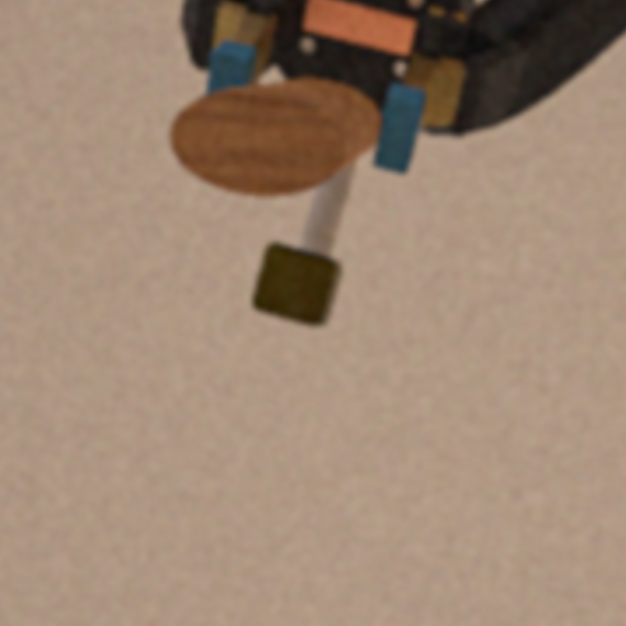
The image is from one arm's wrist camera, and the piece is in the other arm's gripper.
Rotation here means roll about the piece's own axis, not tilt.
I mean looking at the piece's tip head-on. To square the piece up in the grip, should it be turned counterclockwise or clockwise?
Clockwise
